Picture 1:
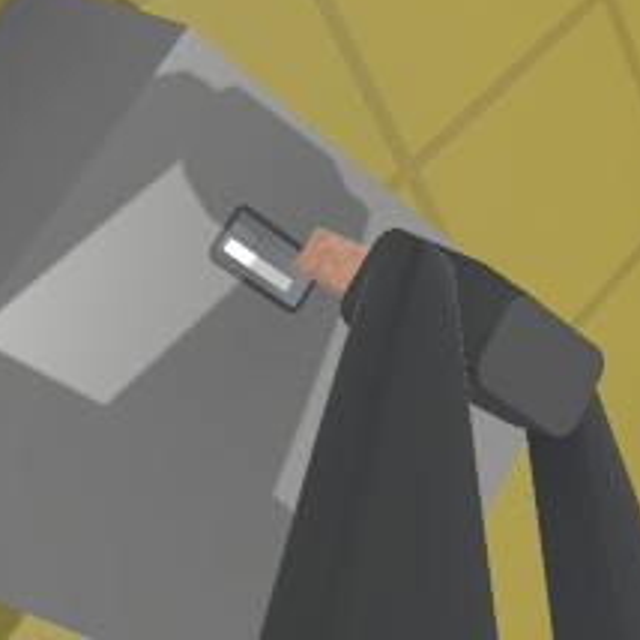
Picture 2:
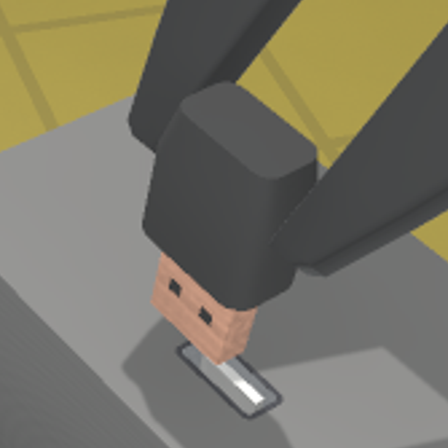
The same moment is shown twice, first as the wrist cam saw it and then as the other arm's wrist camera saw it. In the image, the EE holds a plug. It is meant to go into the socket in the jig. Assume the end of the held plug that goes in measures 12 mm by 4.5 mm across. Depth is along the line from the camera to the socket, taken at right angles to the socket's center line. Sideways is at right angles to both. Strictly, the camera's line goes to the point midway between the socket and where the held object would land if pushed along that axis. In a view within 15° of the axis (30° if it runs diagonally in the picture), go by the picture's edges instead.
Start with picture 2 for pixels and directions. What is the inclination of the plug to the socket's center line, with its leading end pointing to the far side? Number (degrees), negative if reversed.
+1
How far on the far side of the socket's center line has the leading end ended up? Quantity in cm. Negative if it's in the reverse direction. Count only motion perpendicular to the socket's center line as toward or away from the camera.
+0.06
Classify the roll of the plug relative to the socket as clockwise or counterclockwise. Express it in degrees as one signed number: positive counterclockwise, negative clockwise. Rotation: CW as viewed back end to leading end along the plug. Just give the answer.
+1
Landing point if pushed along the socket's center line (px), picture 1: [309, 255]
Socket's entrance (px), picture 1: [268, 260]
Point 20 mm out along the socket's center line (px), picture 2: [259, 253]
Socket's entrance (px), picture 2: [228, 374]
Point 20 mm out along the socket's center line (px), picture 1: [388, 320]
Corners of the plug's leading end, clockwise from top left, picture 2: [149, 303], [177, 288], [245, 351], [216, 367]
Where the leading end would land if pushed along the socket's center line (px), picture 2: [188, 362]
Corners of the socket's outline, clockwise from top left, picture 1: [241, 210], [319, 266], [293, 308], [213, 253]
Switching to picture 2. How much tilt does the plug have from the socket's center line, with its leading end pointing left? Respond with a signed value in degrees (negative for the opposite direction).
+2
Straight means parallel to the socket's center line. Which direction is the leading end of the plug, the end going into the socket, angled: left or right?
left
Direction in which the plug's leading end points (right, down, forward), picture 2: [-0.03, 0.64, 0.77]
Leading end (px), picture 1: [343, 272]
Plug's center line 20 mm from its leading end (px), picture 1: [468, 331]
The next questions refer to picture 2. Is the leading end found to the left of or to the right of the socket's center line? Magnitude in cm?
Left, 0.49 cm
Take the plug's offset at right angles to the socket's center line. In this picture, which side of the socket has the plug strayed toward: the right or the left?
It has strayed toward the left.
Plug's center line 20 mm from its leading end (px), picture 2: [229, 202]
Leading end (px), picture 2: [196, 327]
